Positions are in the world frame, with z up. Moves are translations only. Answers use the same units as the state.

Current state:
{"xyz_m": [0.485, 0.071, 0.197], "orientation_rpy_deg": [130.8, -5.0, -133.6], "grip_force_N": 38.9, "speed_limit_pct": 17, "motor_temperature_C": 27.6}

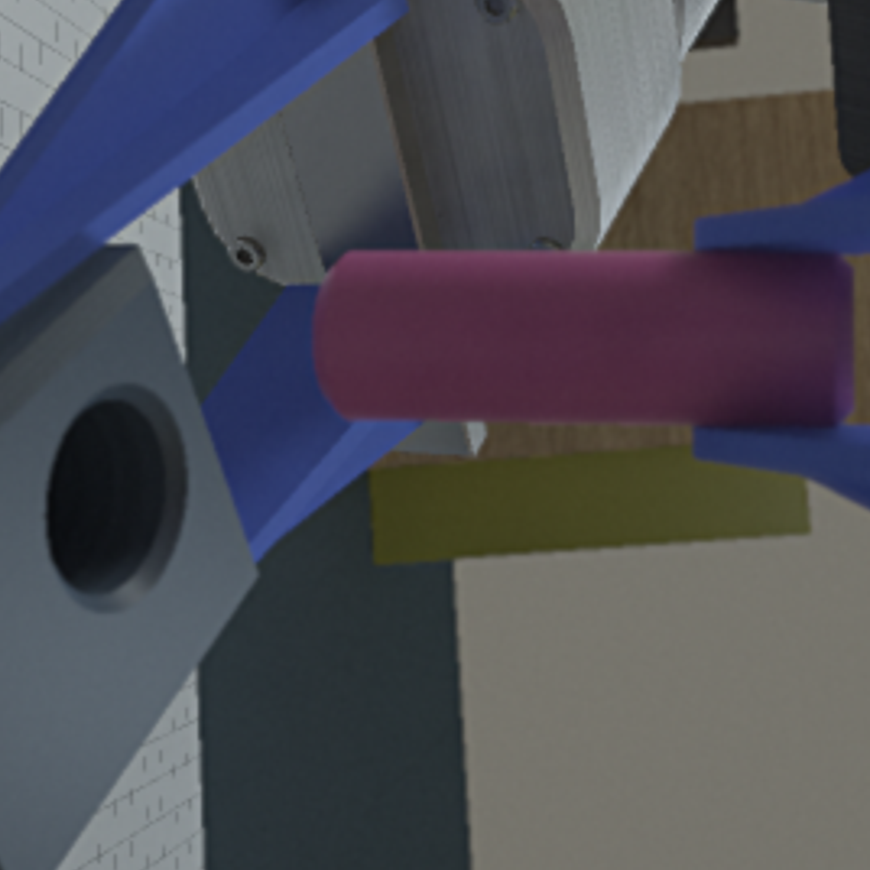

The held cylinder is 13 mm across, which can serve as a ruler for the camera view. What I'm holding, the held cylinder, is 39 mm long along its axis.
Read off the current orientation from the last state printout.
[130.8, -5.0, -133.6]
